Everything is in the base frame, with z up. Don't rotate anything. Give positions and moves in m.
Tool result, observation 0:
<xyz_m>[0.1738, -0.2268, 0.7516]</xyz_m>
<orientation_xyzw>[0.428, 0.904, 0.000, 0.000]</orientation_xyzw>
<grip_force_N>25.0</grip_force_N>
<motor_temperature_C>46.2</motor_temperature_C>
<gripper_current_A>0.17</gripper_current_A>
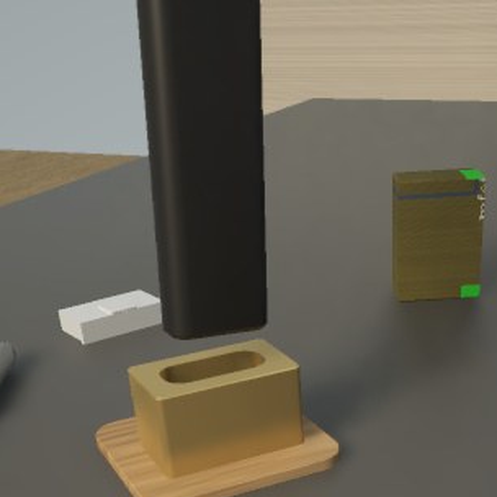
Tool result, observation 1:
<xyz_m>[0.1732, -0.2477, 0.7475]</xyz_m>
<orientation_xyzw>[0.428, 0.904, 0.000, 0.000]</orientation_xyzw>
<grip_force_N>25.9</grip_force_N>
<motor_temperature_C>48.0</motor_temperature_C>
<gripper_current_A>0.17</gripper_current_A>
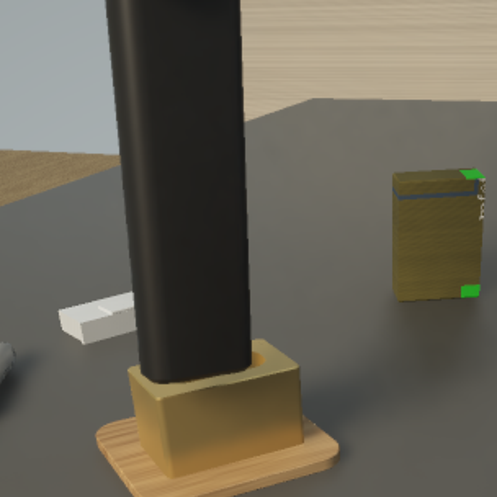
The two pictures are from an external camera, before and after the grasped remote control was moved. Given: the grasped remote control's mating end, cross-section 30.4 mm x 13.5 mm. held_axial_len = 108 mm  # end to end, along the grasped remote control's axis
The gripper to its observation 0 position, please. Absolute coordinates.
[0.1738, -0.2268, 0.7516]
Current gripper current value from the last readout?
0.17 A
